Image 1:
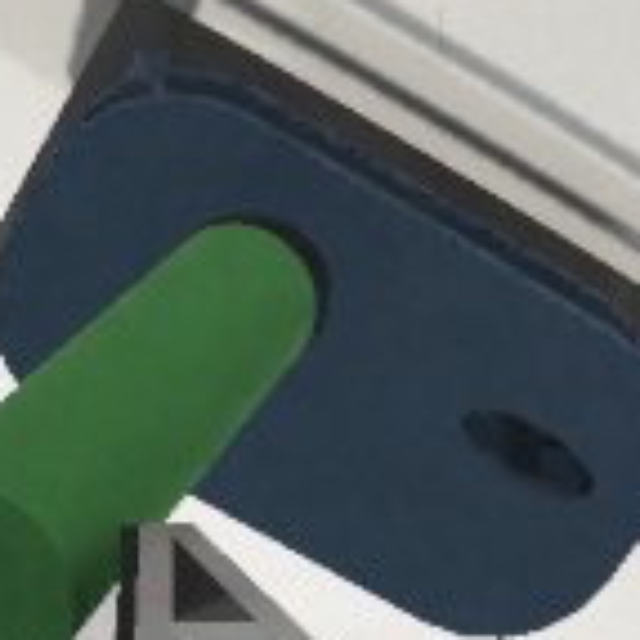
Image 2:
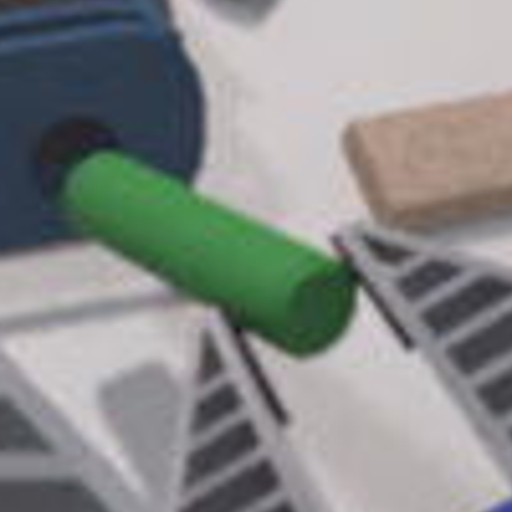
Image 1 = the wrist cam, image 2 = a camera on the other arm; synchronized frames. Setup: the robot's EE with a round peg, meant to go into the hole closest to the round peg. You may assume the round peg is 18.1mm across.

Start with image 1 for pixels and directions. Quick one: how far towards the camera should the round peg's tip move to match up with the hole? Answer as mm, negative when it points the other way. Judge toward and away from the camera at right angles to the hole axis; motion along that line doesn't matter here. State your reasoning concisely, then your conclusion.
Image 1: tip at x=244, y=295, hole at x=248, y=293
Image 2: tip at x=98, y=194, hole at x=75, y=161
Let g be the gap along the axis, d the offset away from image 1's camera, and s the offset to the right in image 1
s ≈ -0.5 mm
In image 1 it looks 0.2 mm out along the axis: 0.32 g + 0.95 d = 0.2
In image 2 it looks 8.2 mm out along the axis: 0.46 g - 0.88 d - 0.06 s = 8.2
Solving: g = 11.0 mm, d = -3.5 mm
Answer: -3.5
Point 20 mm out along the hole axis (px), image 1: x=242, y=350
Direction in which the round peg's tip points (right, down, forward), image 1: [0.33, -0.41, 0.85]
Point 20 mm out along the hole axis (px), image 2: x=101, y=200
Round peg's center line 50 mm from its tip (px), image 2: x=231, y=264
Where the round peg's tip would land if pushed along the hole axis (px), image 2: x=84, y=172
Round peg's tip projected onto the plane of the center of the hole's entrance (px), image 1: x=248, y=266
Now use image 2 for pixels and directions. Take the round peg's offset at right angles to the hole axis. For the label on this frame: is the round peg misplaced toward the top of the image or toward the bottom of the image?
Bottom
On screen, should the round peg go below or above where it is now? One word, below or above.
above
